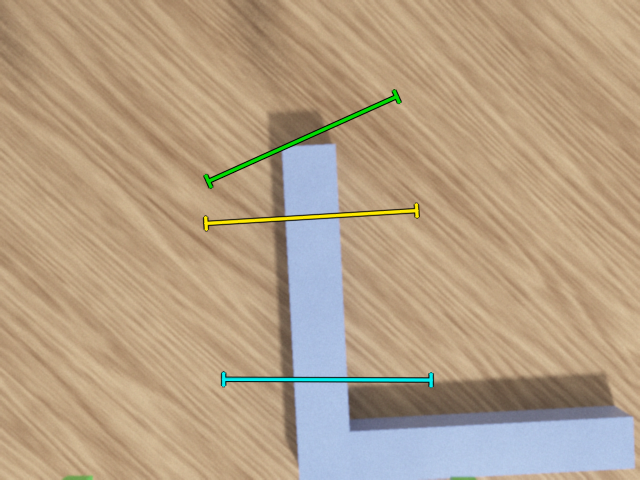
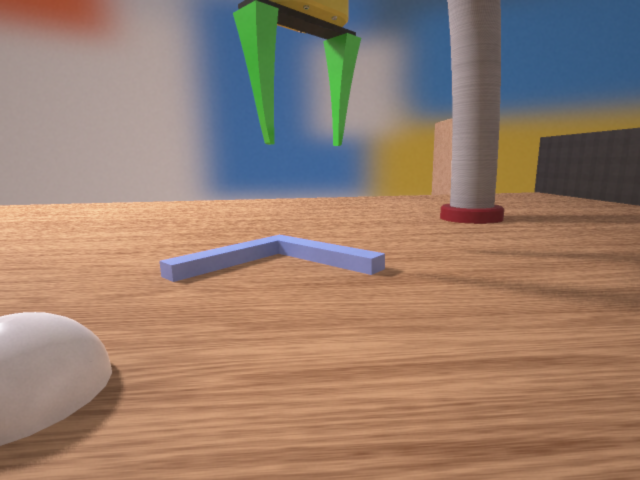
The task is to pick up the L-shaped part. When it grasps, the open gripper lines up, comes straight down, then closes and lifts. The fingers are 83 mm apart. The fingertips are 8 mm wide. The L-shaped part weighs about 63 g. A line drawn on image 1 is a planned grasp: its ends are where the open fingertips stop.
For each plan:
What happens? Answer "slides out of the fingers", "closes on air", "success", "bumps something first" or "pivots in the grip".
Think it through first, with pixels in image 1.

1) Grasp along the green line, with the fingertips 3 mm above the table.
Open fingertips: [208, 181] and [396, 96]
Way in: clear.
The fingers overlap it by 10 mm from their tips.
They meet a corner or a slope.
That's too steep for friction to hold.
Answer: slides out of the fingers
